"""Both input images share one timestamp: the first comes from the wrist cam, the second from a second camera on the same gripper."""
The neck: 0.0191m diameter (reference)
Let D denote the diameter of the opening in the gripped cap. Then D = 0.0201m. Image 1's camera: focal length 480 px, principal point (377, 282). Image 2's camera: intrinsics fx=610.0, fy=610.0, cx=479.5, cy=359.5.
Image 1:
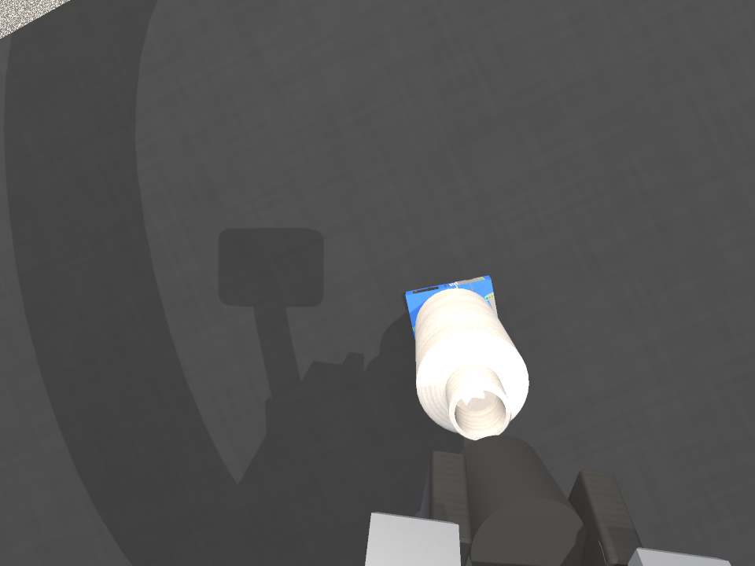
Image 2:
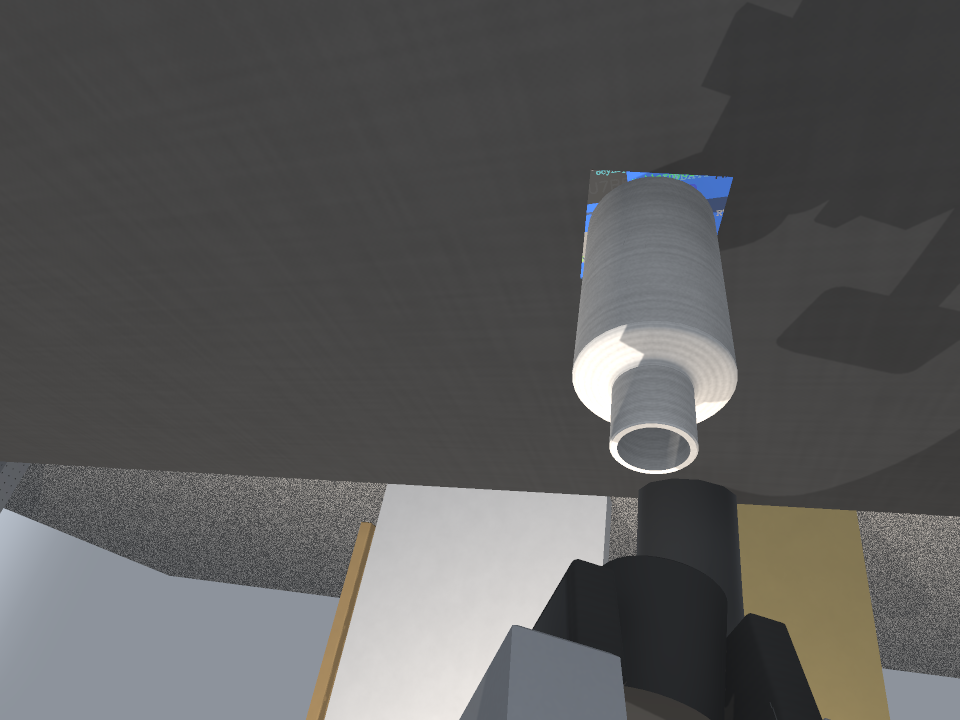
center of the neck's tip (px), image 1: (480, 413)
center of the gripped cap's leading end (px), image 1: (495, 477)
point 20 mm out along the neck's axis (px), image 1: (490, 449)
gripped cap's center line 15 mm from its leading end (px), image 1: (516, 522)
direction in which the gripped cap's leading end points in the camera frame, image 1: [-0.06, -0.23, 0.97]
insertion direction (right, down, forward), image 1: [0.07, -0.22, 0.97]
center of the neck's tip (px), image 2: (653, 449)
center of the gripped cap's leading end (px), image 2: (659, 590)
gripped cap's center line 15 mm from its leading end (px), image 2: (650, 672)
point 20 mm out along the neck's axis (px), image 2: (654, 530)
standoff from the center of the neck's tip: 0.032 m
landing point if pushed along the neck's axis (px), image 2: (656, 450)
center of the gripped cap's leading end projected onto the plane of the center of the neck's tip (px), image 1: (477, 413)

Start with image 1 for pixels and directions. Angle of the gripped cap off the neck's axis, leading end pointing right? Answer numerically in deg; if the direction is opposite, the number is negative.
-7

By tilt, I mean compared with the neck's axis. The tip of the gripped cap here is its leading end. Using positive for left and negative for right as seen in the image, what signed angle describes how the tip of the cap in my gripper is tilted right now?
7°

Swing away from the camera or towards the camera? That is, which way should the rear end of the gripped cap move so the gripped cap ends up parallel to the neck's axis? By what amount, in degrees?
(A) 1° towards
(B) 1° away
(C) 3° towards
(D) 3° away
C

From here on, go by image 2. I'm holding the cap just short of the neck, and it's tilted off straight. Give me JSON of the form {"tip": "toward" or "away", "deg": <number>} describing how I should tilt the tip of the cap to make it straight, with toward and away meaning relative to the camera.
{"tip": "toward", "deg": 4}
